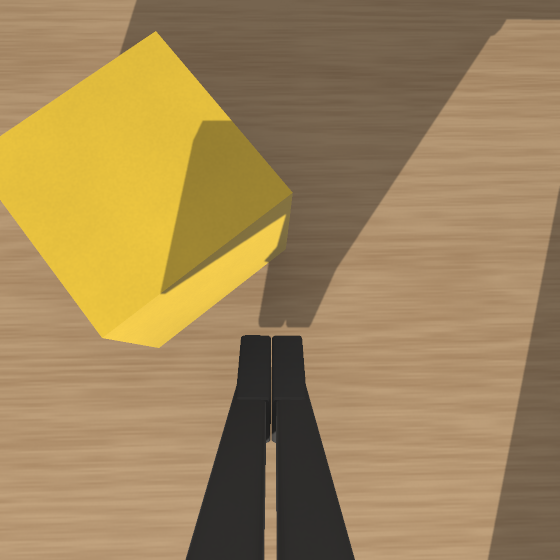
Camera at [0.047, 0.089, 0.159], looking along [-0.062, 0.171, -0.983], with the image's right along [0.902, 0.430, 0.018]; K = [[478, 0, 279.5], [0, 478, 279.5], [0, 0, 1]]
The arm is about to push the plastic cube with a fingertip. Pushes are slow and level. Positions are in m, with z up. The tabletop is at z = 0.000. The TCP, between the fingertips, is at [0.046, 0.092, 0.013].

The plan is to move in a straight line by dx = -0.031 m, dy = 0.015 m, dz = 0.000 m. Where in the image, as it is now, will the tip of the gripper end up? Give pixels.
[202, 270]

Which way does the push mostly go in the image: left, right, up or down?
up

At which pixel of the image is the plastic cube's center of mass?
[157, 212]

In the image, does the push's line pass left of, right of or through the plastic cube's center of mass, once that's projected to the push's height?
Through it

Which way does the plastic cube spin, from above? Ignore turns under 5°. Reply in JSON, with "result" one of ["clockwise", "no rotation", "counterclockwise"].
{"result": "no rotation"}
